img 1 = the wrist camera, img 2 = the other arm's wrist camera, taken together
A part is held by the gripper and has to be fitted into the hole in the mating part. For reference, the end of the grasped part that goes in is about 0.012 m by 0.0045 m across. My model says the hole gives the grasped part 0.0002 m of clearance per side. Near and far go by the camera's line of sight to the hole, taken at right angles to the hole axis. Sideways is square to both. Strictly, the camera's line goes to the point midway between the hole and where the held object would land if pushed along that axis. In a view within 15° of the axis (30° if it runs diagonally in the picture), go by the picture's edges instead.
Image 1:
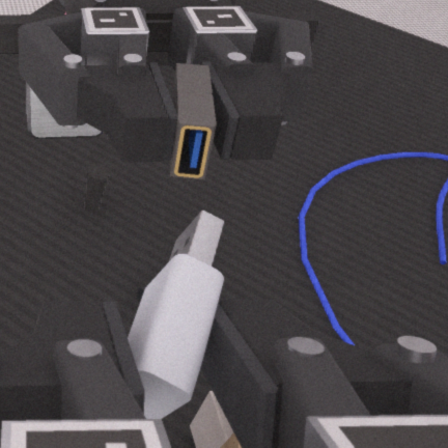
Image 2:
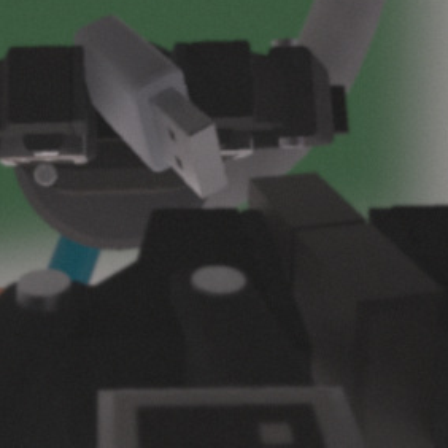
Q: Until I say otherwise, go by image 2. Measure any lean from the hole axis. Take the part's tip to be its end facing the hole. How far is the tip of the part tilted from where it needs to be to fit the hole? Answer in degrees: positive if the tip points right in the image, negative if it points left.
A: +5°
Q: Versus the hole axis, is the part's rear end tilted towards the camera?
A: Yes
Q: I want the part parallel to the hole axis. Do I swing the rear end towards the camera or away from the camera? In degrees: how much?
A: Away, 18°
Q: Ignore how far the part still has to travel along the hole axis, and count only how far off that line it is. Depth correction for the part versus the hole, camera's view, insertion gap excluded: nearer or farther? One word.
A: nearer
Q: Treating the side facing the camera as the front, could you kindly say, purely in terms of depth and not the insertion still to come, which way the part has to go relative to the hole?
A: Toward the front
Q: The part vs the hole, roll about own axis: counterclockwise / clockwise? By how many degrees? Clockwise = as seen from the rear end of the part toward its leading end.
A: Clockwise, 18°
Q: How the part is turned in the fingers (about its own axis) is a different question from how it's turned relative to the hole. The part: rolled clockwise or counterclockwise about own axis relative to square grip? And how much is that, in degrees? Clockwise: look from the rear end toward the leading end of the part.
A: Clockwise, 14°
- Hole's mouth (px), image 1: x=192, y=152
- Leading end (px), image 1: x=199, y=230
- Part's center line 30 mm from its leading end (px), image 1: x=153, y=374
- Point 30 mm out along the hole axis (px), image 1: x=198, y=246
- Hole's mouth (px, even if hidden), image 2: x=279, y=237
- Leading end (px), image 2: x=208, y=161
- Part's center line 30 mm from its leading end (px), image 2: x=115, y=71
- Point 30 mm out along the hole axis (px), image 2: x=202, y=145
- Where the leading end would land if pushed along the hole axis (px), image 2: x=279, y=249
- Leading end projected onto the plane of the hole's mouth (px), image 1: x=193, y=146
